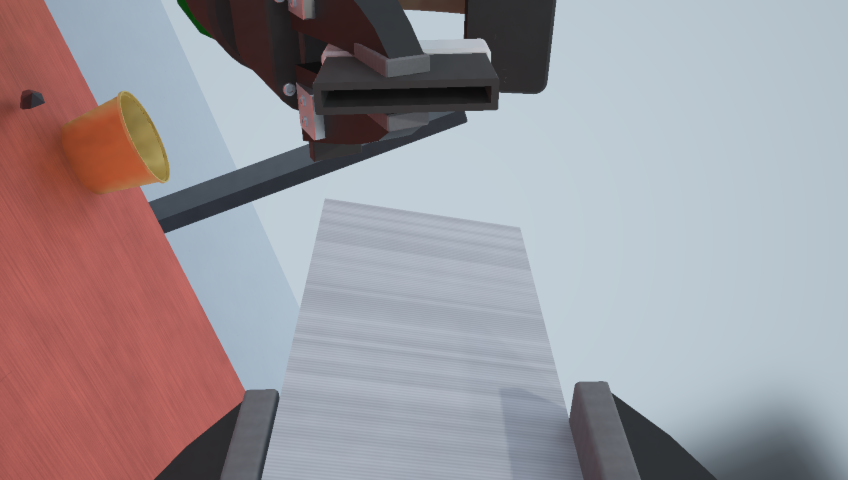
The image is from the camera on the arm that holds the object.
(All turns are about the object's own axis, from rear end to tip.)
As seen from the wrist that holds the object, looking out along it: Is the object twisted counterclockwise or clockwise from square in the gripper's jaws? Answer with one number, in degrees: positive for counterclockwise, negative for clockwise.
-12

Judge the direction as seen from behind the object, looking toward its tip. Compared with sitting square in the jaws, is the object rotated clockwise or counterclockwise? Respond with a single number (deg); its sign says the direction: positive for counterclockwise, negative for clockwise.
-12
